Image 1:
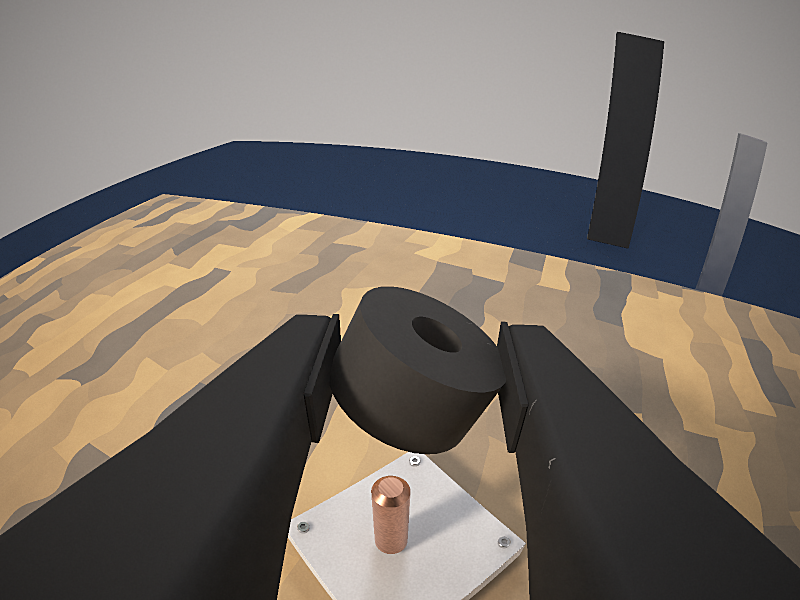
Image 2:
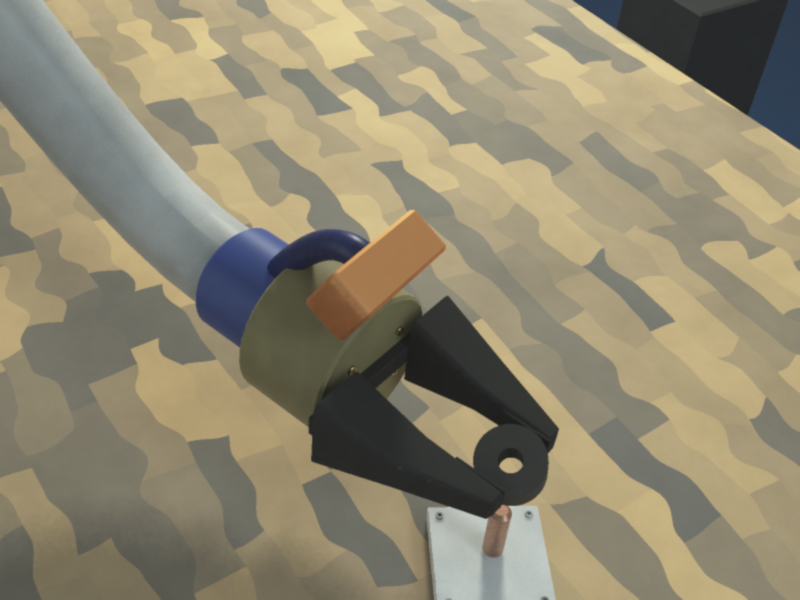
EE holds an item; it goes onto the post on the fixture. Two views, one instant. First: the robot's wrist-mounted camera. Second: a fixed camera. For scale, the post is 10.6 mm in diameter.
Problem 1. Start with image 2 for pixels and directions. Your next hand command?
Swing the item's rear end 4 degrees right and 25 degrees to the far side, pivoting on its bottom. Shift the item 2 mm to the far side. Then slide it straight on.
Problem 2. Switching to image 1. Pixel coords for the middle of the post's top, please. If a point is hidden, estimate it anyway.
[390, 487]
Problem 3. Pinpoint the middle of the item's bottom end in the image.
[399, 395]
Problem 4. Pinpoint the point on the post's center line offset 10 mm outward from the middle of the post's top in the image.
[390, 465]
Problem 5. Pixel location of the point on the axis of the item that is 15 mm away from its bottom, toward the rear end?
[432, 342]
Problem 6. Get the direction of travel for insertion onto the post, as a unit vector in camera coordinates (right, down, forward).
[-0.01, 0.85, 0.53]
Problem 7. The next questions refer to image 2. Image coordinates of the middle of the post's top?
[501, 510]
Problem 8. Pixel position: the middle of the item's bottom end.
[511, 469]
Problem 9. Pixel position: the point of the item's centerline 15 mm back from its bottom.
[510, 461]
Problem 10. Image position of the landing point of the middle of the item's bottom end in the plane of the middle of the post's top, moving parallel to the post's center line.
[501, 513]
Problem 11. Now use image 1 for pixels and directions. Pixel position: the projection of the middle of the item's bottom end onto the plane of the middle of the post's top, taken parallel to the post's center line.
[397, 484]
